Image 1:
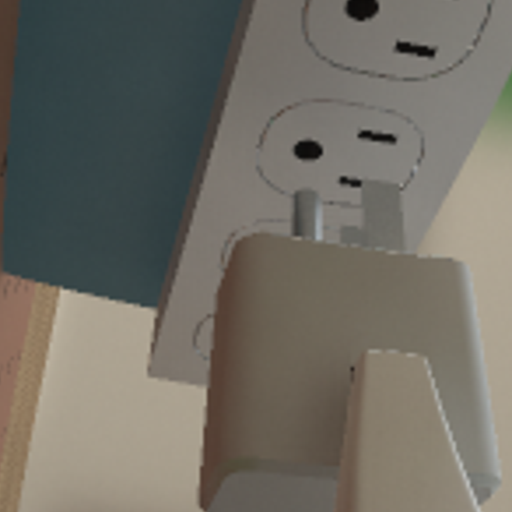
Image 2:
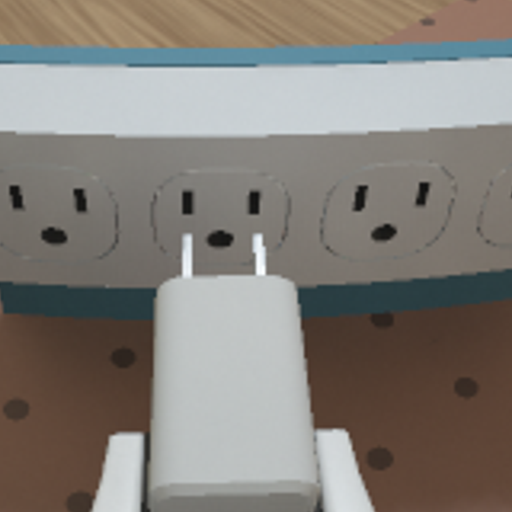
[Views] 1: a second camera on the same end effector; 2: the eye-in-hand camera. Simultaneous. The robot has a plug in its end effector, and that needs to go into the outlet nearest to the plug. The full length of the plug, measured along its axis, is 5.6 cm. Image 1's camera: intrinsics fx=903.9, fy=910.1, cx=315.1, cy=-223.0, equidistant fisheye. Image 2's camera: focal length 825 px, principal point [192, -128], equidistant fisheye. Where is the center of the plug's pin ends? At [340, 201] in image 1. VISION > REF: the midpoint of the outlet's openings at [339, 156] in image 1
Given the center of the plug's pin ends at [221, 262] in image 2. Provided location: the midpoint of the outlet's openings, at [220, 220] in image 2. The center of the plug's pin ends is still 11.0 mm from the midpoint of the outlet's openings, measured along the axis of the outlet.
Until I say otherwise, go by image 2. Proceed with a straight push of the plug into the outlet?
Yes. It's lined up and straight, so slide it straight in.
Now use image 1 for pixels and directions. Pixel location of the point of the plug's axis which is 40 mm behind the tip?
[345, 406]
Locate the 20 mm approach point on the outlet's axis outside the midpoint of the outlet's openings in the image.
[342, 242]
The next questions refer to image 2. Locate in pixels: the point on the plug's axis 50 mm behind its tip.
[230, 502]
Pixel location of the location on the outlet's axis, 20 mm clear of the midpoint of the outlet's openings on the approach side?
[223, 298]
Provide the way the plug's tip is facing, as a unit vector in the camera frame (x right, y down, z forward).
[0.00, -0.39, 0.92]
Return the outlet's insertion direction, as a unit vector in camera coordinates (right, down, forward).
[0.00, -0.39, 0.92]
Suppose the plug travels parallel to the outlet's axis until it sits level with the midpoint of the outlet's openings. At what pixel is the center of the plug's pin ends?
[220, 221]
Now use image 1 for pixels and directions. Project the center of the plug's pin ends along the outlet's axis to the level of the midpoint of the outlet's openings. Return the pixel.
[338, 155]
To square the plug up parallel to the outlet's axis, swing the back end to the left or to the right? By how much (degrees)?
0.0°
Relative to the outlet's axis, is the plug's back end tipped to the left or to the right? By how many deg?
0.0°
